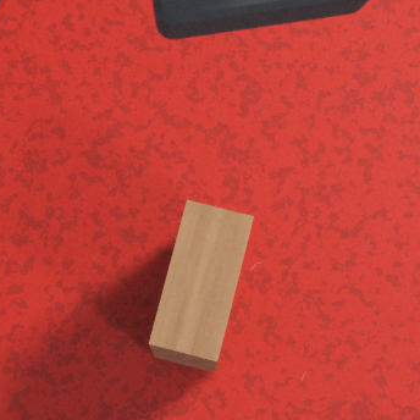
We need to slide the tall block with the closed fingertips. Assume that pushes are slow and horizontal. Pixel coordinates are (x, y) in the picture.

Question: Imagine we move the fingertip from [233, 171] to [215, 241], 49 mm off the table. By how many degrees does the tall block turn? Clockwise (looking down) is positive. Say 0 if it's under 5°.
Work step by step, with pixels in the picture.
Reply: In the picture, it goes mostly down.
The center of mass is at [201, 290]. Projected to the push's height, it's at [201, 285].
The push's line passes through the center of mass.
Pushing down, through the center of mass, slides it with almost no turn.
Answer: 0
